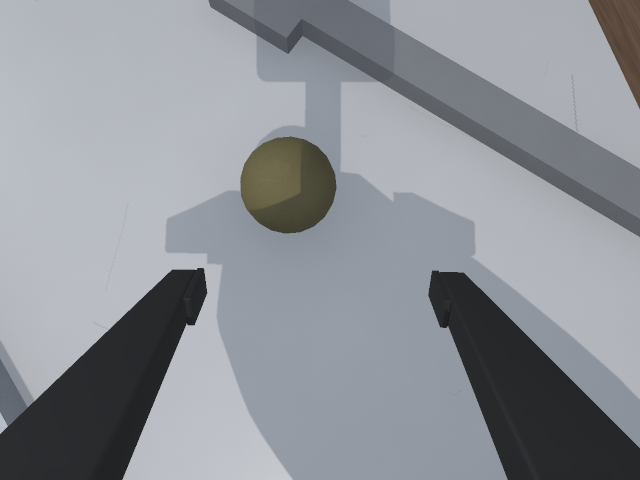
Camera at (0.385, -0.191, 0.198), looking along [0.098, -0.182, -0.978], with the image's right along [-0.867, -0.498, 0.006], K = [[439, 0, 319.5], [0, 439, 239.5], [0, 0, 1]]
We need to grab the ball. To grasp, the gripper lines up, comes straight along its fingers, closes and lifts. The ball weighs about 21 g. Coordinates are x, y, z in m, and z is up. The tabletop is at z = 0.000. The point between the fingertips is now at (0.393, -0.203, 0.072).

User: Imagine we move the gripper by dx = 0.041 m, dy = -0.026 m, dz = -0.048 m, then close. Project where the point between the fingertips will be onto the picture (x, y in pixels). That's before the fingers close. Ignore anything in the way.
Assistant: (264, 190)

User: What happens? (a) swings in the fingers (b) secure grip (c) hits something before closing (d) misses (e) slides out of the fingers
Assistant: b

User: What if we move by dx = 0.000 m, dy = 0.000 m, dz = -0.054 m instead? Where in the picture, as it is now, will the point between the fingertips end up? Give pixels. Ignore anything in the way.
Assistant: (317, 296)

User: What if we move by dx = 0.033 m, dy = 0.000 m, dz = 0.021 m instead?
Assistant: (200, 203)

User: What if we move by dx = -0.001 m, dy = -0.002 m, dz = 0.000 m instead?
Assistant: (326, 276)

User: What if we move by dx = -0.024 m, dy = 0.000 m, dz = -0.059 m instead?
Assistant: (367, 326)

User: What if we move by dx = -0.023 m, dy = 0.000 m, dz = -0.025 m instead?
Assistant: (377, 324)

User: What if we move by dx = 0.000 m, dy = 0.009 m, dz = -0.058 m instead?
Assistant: (307, 316)

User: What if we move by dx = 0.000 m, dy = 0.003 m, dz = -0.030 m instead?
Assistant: (314, 297)
